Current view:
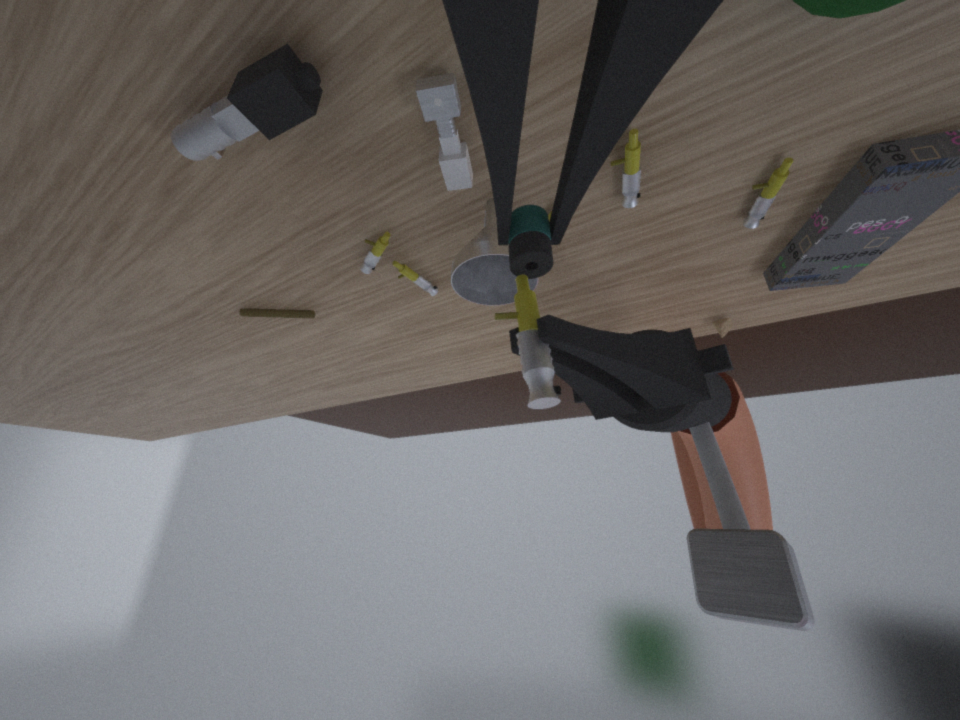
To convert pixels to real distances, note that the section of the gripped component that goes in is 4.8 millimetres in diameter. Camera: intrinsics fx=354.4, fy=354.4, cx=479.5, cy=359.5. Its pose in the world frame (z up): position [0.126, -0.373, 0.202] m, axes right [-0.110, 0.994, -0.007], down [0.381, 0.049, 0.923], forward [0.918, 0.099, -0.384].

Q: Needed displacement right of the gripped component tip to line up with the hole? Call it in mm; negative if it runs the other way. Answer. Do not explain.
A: 4.2
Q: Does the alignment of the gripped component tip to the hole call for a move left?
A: No
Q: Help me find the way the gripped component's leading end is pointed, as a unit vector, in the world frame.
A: [0.09, -0.08, -0.99]
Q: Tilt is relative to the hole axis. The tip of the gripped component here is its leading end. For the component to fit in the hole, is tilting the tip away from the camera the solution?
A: No
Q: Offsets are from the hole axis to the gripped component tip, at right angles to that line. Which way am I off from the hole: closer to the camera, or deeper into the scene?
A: Deeper into the scene.
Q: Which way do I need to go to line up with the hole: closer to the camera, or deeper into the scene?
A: Closer to the camera.
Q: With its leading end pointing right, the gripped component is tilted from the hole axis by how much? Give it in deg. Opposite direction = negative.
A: -5.0
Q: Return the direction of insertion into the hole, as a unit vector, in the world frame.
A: [0.00, -0.02, -1.00]
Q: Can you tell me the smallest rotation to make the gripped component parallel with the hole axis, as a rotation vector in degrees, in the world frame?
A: [4, 5, 0]
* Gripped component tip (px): [521, 278]
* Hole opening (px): [531, 266]
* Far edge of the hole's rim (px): [531, 270]
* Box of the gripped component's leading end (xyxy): [515, 274, 527, 282]
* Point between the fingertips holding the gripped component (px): [527, 333]
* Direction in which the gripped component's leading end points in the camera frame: [-0.09, -0.89, 0.46]
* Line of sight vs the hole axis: 53.2°
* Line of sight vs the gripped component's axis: 51.0°
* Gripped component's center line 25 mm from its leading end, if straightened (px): [525, 334]
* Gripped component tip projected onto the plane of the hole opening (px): [521, 272]
